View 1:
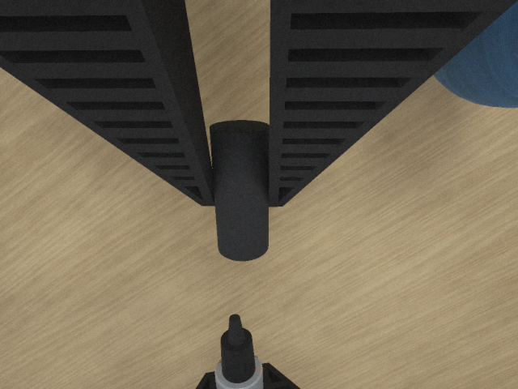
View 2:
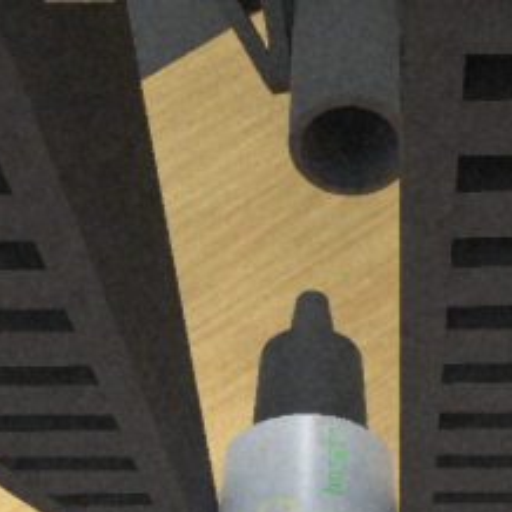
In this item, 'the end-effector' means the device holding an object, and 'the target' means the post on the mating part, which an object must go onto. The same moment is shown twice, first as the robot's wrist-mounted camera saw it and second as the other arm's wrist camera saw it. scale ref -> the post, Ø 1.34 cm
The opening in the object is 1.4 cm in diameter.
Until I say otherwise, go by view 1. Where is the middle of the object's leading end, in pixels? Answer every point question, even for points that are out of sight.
[243, 246]
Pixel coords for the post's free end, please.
[234, 317]
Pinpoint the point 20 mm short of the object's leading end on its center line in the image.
[241, 193]
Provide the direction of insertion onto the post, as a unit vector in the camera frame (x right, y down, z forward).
[0.04, 0.94, 0.33]
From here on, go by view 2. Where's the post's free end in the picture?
[312, 302]
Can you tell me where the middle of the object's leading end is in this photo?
[350, 149]
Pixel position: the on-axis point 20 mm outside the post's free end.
[314, 192]
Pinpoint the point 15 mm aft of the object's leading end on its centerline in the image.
[351, 74]
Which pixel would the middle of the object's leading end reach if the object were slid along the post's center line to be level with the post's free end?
[352, 301]
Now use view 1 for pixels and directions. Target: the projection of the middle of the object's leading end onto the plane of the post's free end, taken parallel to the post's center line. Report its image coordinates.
[247, 315]
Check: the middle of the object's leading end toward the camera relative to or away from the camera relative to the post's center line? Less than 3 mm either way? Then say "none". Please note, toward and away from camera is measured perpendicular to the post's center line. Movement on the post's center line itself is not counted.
none
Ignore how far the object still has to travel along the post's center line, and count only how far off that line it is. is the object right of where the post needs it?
yes
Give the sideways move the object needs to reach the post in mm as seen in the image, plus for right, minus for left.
-5 mm
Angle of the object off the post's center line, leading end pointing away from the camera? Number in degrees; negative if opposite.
6
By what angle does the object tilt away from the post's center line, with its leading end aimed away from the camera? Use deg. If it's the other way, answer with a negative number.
6
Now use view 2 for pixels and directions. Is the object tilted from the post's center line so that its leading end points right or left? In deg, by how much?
1° left
